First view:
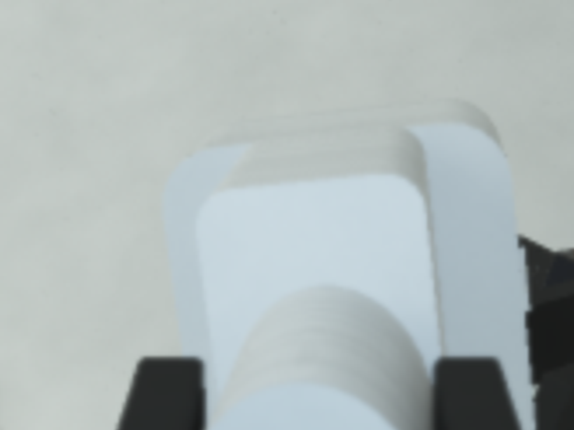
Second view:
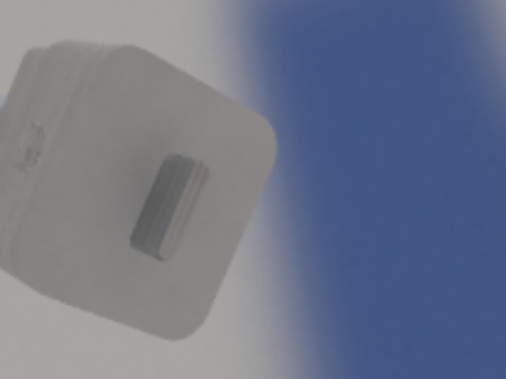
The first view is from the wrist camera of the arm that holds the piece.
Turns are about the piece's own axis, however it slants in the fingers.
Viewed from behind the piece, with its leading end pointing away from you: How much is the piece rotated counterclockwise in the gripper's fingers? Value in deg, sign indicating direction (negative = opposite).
7
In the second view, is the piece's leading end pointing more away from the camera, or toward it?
toward
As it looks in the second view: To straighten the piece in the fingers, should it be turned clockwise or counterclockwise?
counterclockwise
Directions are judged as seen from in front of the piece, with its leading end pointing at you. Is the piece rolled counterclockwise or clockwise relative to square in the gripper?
clockwise
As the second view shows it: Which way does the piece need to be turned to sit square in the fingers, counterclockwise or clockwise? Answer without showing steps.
counterclockwise
